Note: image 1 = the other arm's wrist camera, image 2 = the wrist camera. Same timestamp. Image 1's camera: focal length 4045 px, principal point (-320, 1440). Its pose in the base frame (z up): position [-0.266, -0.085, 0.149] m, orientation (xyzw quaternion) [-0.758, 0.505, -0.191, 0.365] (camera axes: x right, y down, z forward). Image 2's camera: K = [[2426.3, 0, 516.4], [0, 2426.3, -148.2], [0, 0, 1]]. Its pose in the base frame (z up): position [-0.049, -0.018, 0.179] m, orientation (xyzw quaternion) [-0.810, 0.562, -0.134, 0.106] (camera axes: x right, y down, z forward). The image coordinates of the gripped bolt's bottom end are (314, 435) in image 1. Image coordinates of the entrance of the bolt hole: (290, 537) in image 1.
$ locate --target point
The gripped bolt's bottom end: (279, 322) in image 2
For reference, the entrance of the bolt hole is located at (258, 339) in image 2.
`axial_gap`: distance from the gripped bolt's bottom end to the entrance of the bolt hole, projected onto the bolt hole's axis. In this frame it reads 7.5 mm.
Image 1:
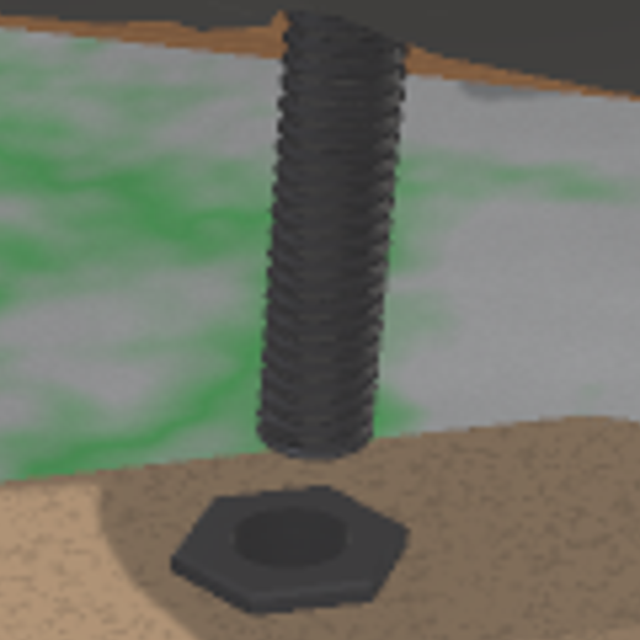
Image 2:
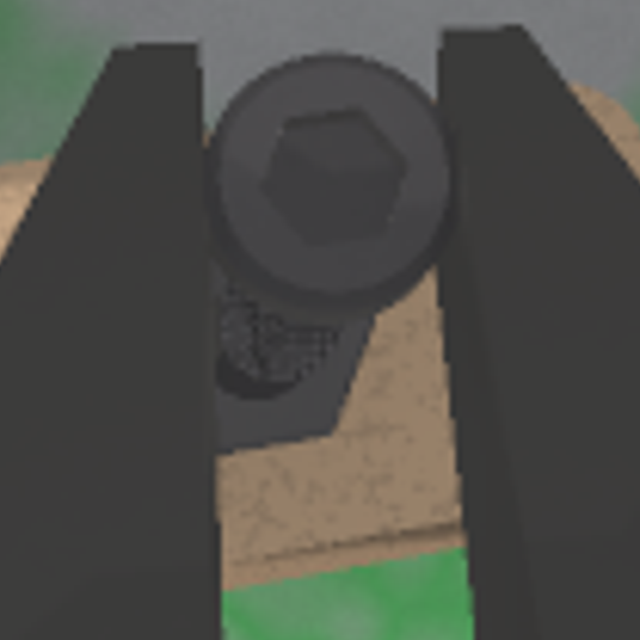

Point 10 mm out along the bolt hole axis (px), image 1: (293, 402)
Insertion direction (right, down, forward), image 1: [0.08, 0.75, 0.66]
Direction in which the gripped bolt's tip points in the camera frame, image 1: [0.03, 0.75, 0.66]
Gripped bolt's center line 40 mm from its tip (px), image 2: (322, 208)
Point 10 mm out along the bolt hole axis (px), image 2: (257, 319)
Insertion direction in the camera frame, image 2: [-0.10, 0.32, 0.94]
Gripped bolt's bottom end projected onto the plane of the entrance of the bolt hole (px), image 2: (278, 337)
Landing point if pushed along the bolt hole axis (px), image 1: (311, 535)
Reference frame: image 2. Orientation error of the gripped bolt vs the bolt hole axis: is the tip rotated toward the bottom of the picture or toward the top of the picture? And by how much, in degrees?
0°
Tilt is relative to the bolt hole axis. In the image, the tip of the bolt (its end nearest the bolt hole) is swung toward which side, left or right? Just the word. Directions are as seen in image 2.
left
